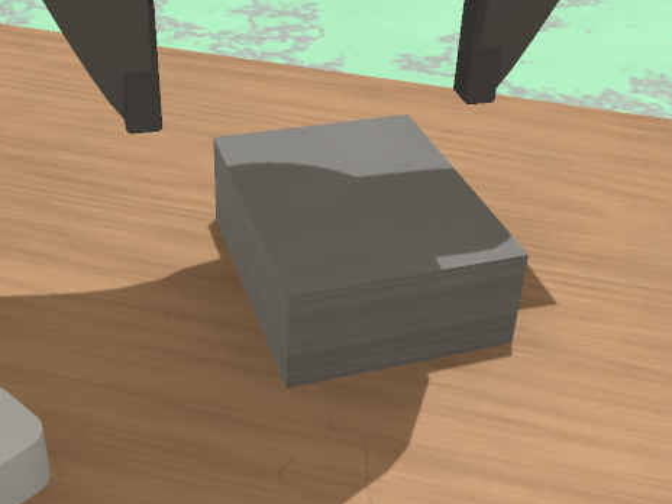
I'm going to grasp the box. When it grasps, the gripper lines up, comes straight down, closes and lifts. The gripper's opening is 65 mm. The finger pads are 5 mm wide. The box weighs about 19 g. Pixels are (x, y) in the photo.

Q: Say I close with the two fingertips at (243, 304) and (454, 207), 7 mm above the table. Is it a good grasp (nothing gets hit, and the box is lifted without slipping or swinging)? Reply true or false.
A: true
